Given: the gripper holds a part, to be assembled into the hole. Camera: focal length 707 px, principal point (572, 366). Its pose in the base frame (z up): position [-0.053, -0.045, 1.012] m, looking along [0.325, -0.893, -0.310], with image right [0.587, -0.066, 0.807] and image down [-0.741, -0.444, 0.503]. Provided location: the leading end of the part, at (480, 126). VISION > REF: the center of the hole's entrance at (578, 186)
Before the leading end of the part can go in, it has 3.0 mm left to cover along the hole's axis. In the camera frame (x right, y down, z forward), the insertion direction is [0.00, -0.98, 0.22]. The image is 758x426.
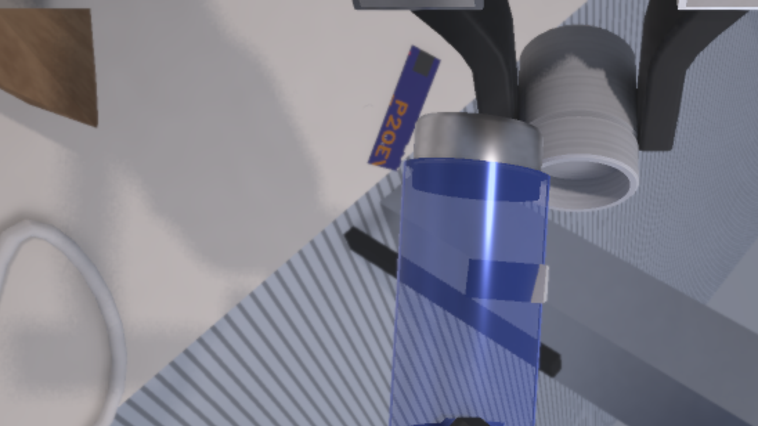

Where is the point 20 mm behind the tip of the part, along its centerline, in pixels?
(471, 273)
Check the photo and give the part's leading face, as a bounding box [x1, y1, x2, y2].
[418, 111, 540, 139]
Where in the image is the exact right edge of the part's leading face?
(540, 132)
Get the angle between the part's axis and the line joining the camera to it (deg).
79
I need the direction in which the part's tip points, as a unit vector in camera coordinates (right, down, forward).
[0.08, -0.99, -0.12]
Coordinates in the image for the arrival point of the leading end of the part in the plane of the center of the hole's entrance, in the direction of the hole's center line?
(480, 107)
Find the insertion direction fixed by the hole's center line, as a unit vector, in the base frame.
[0.79, 0.24, -0.56]
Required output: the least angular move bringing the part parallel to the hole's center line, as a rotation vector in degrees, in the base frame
[-12, 6, -15]
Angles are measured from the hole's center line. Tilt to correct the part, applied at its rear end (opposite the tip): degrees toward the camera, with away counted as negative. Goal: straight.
20°
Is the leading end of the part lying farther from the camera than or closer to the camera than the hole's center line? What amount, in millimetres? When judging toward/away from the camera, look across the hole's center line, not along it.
23.0 mm closer
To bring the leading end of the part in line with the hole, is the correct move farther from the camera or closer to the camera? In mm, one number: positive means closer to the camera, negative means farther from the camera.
-23.0
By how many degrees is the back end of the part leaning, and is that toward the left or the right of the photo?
4°, toward the left.
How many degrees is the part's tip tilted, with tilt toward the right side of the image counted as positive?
4°
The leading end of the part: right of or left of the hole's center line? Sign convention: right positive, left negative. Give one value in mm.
-14.9
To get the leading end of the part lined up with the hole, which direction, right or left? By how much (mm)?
14.9 mm right
